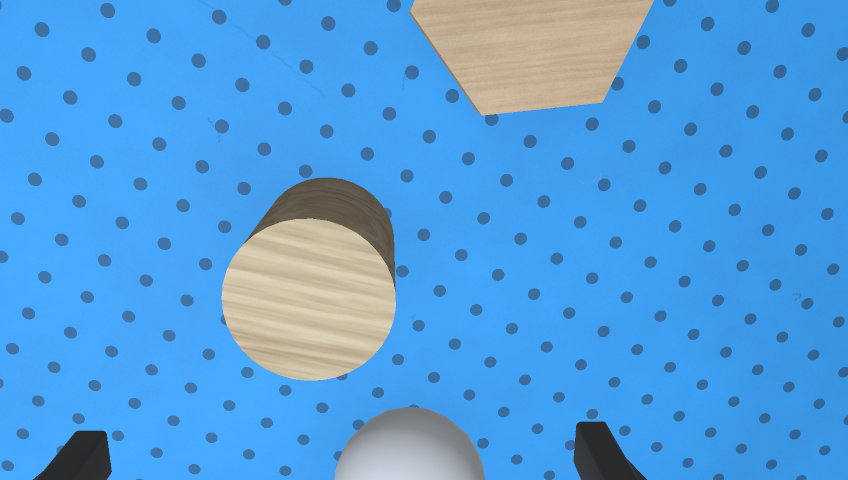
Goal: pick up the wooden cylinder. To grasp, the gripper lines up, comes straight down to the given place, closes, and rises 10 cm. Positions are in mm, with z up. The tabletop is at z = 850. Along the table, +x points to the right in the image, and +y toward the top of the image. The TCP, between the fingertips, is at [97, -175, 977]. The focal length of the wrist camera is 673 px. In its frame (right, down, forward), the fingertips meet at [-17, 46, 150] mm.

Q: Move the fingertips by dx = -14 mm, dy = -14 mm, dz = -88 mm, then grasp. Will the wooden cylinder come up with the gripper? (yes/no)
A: no
